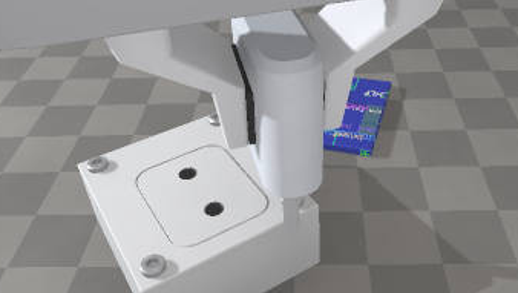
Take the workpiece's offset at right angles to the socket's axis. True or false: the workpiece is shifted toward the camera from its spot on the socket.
True
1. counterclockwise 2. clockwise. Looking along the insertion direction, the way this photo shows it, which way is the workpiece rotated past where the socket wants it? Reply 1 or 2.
2
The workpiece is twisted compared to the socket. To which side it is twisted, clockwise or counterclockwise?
Clockwise
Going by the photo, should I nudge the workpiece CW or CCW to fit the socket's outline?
Nudge it 16° CCW.
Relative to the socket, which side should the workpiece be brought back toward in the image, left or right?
Left
